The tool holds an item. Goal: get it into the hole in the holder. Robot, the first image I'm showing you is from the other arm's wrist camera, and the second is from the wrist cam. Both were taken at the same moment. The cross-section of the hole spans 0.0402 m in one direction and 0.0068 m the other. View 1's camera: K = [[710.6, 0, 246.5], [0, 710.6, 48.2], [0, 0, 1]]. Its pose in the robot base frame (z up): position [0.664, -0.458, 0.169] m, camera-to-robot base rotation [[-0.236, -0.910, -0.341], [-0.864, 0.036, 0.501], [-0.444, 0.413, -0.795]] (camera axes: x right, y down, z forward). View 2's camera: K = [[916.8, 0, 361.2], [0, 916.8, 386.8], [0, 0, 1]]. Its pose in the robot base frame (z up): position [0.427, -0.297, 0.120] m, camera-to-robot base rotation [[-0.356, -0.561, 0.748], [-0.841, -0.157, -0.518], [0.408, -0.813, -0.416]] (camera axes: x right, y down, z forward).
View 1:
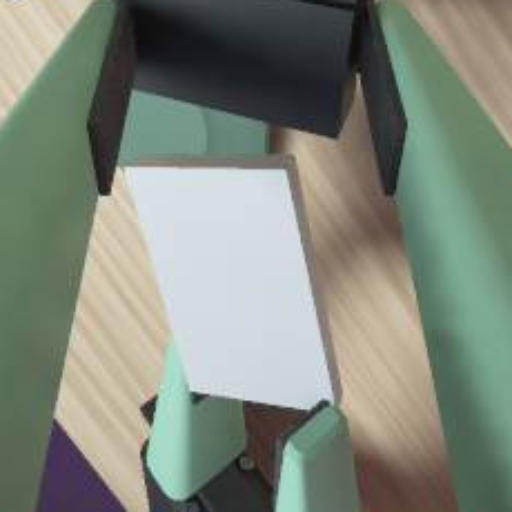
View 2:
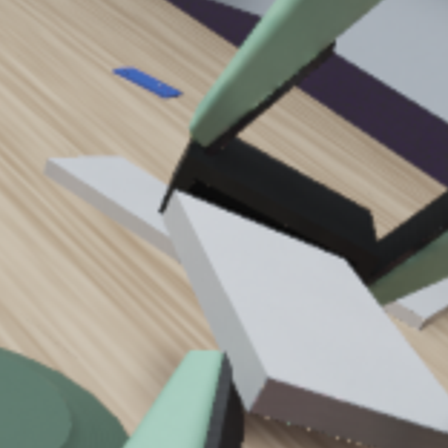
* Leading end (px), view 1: (206, 161)
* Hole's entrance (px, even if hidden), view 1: (234, 92)
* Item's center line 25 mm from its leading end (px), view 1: (229, 254)
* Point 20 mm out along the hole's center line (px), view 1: (232, 166)
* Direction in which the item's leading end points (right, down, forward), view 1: [-0.20, -0.92, -0.33]
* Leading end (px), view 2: (257, 239)
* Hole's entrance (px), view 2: (271, 235)
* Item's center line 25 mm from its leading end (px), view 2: (292, 296)
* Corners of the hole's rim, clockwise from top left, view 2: (195, 178), (357, 264), (342, 288), (181, 205)
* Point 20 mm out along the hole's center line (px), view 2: (268, 271)
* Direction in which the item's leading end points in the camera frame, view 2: [-0.34, -0.53, 0.77]
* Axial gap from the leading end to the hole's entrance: 17 mm
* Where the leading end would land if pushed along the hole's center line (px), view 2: (260, 211)
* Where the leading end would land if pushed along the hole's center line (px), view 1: (206, 97)

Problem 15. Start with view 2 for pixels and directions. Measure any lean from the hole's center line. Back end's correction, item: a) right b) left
b

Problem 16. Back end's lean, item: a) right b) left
a

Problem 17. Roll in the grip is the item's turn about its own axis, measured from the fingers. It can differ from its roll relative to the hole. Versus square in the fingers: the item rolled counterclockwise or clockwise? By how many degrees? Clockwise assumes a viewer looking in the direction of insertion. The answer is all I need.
31.1° clockwise

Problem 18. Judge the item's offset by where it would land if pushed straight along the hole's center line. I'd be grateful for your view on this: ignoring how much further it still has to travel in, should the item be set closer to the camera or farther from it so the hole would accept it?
farther

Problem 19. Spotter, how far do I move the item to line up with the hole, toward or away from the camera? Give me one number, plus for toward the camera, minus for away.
-5 mm

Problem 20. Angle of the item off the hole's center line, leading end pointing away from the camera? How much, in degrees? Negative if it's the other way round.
-1.5

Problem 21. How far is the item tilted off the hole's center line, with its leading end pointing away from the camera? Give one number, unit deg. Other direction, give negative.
-1.5

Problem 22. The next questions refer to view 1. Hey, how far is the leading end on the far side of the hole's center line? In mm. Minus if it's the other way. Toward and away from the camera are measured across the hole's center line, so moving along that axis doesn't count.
-2

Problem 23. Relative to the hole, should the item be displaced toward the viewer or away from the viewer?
Away from the viewer
